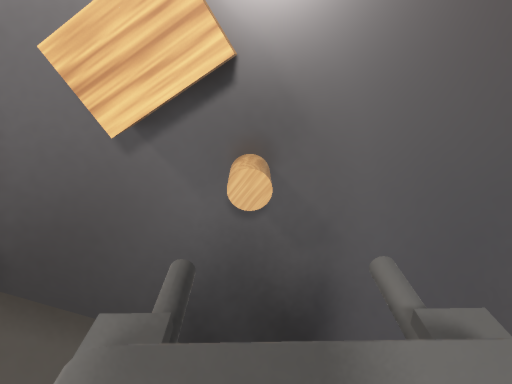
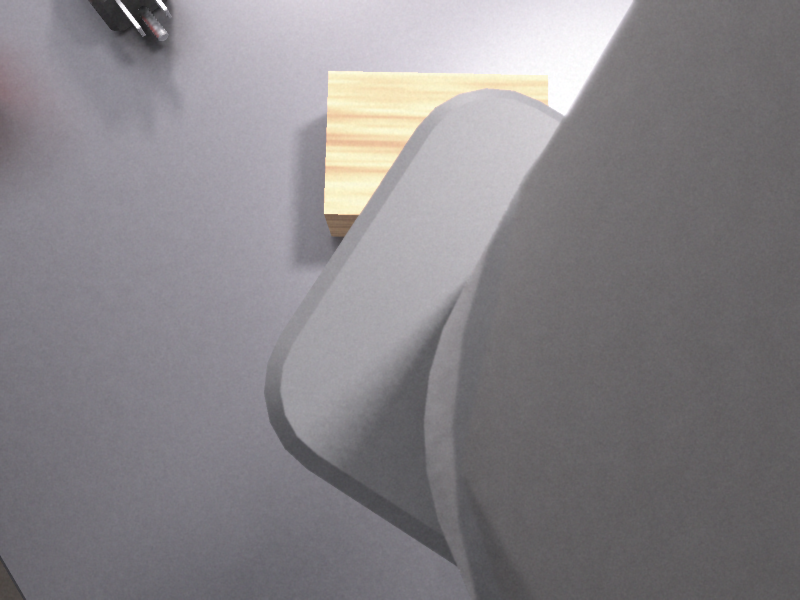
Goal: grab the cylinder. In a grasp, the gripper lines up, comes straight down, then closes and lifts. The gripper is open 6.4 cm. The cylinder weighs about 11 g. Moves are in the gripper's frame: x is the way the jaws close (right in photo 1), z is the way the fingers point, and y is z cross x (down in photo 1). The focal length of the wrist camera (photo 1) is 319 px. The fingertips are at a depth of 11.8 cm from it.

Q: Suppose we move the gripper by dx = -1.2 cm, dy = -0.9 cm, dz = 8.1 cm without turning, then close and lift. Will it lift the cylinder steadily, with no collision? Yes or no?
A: No

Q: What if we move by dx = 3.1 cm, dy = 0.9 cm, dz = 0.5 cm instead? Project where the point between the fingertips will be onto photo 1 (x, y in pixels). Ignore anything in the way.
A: (359, 278)

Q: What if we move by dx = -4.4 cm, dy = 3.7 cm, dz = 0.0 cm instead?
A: (175, 343)

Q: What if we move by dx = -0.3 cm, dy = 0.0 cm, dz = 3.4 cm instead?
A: (269, 223)

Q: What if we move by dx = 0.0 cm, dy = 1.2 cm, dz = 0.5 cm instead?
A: (280, 283)

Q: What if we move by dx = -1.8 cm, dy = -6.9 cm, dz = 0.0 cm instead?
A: (224, 70)

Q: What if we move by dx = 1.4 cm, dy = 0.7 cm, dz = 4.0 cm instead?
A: (303, 230)

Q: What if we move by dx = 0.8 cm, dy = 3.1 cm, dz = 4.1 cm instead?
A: (289, 269)
